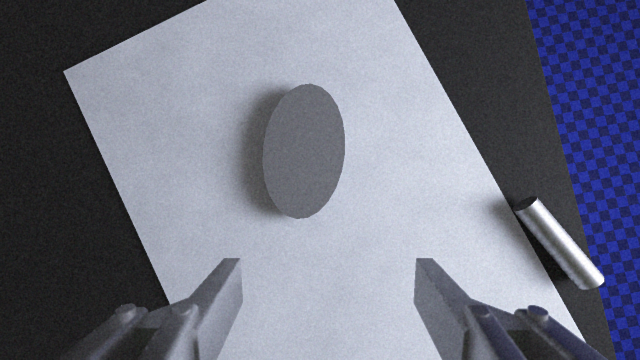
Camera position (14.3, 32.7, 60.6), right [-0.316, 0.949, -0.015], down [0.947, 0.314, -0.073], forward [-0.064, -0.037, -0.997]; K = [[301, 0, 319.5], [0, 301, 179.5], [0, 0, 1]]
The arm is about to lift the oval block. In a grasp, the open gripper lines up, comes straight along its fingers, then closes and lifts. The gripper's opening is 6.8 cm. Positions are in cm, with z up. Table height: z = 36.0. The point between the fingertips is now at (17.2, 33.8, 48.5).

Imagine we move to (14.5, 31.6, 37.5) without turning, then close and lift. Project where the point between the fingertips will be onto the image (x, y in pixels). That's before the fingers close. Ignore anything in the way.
(309, 199)

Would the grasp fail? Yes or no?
Yes

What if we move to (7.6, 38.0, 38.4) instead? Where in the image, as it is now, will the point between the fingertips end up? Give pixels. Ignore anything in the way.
(419, 139)

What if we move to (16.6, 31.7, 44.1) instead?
(294, 236)

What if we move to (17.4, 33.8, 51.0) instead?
(327, 306)

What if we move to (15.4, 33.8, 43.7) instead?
(337, 226)
